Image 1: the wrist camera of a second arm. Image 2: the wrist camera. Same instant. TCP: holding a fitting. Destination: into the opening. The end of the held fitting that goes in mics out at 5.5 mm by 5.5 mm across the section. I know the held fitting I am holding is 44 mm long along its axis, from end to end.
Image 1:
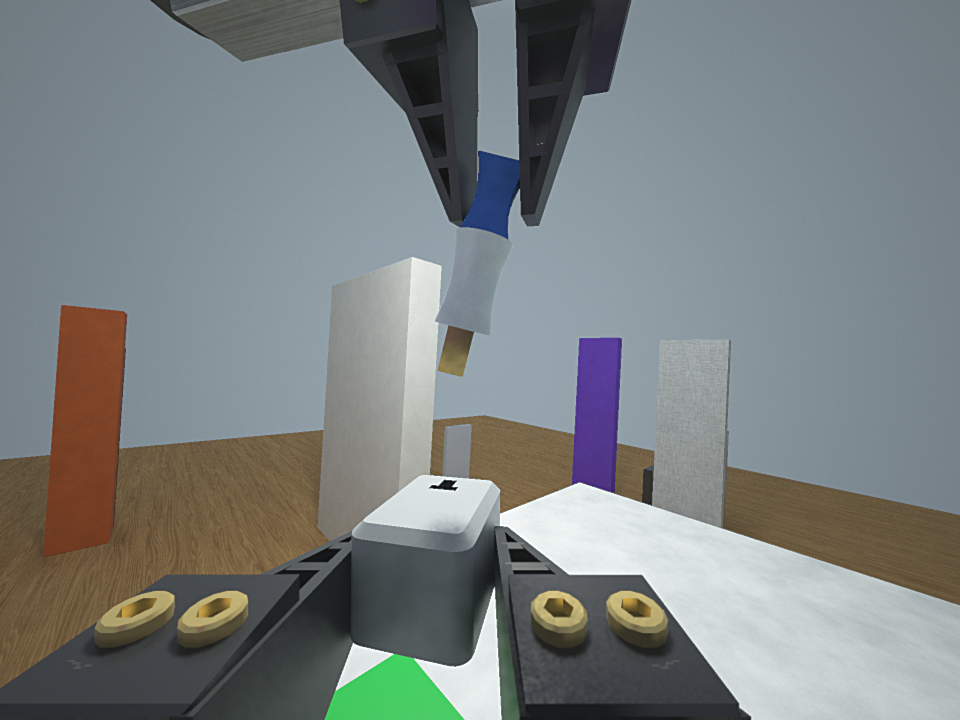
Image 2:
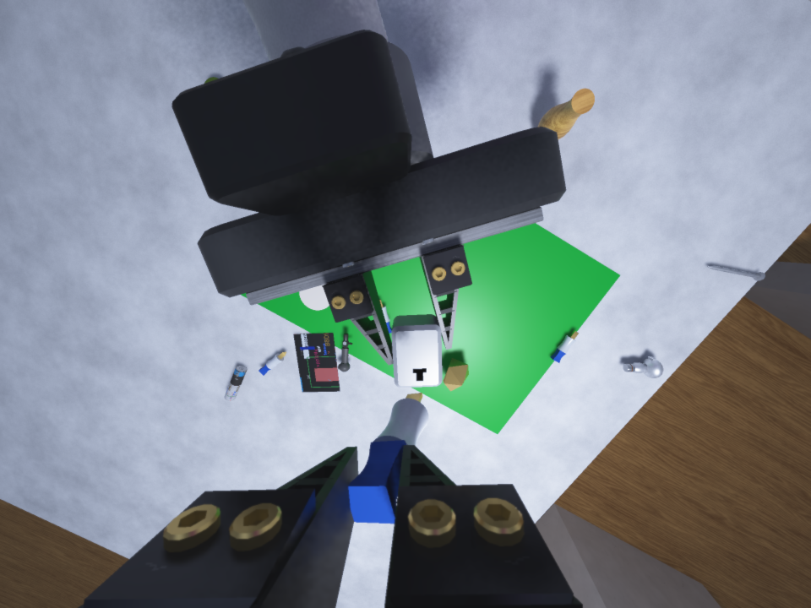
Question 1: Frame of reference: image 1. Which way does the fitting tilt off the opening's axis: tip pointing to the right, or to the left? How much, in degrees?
13.3° left
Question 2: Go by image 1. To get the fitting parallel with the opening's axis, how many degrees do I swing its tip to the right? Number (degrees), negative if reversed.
13.3
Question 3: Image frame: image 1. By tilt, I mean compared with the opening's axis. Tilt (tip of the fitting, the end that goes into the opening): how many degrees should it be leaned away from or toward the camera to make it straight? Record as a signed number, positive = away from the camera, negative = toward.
-7.4°
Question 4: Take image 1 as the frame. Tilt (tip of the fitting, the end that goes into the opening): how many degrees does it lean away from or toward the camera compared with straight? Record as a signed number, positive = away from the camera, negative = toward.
7.4°
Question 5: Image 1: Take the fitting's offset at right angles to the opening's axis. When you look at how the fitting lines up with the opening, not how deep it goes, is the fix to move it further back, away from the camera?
Yes
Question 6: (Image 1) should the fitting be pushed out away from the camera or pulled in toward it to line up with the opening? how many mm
pushed out away from the camera, 3.8 mm
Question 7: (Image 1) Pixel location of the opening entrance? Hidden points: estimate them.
(446, 484)
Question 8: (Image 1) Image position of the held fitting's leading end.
(451, 372)
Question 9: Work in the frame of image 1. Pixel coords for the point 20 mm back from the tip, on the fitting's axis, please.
(473, 282)
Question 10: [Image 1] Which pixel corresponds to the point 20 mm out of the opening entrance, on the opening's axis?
(446, 397)
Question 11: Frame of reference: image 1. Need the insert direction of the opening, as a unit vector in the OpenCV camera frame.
[0.00, 1.00, -0.02]
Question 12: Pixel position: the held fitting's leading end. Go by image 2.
(416, 400)
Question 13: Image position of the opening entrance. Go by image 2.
(419, 374)
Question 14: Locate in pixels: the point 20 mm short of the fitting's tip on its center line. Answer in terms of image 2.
(401, 434)
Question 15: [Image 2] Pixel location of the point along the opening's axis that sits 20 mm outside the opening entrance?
(422, 399)
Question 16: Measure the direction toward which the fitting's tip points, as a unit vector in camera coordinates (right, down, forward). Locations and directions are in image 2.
[0.26, -0.18, 0.95]
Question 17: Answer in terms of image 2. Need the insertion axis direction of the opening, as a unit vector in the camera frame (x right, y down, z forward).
[0.00, -0.22, 0.97]
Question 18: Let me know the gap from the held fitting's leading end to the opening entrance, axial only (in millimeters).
25.7
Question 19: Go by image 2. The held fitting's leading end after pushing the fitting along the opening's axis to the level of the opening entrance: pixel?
(414, 368)
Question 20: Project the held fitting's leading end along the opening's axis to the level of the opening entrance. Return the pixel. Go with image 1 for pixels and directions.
(450, 490)
